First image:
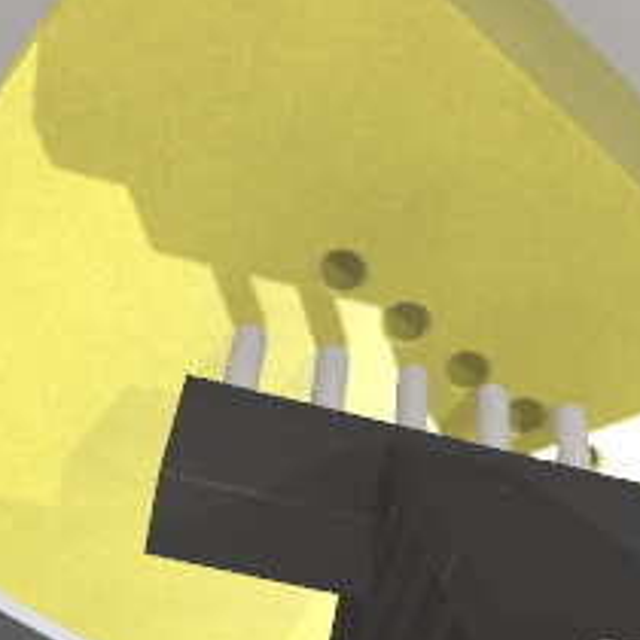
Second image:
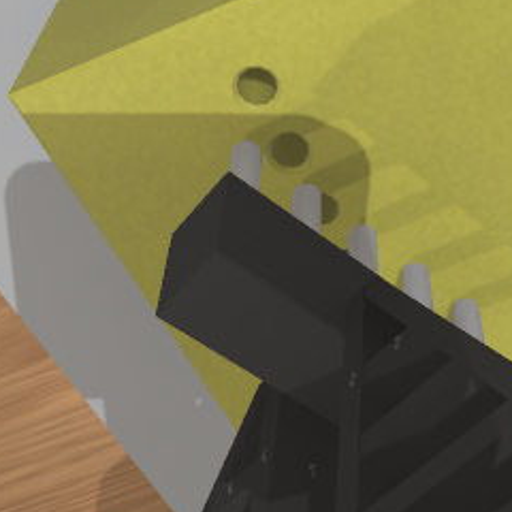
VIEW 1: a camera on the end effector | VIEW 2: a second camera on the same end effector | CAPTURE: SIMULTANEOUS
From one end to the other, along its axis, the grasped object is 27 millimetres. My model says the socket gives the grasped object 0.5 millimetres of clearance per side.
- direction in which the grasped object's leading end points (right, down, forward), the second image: [-0.02, -0.63, 0.77]
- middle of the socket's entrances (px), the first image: (467, 373)
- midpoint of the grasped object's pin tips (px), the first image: (413, 378)

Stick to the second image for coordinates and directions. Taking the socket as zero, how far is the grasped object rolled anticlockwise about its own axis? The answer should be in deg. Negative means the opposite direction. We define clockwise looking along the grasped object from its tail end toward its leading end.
27

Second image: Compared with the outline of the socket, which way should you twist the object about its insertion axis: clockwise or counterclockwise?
Twist it clockwise.
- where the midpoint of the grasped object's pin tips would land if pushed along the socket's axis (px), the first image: (413, 371)
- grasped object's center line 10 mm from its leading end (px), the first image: (411, 440)
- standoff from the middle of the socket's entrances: 1 mm
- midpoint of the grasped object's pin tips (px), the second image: (362, 236)
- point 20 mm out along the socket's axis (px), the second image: (315, 324)
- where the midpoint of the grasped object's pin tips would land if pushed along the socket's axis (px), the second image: (362, 229)
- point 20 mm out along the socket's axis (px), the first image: (473, 501)
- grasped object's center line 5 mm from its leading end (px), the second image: (363, 262)

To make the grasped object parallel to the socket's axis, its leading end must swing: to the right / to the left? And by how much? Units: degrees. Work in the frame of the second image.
right, 1 deg
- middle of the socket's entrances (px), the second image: (320, 211)

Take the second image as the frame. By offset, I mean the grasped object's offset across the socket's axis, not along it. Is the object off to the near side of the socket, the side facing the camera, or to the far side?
far

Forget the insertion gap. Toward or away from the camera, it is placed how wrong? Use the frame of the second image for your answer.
Too far away from the camera

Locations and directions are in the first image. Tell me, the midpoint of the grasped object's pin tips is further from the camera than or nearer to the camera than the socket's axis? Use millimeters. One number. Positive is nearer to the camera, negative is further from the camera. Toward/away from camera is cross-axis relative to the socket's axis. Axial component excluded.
0
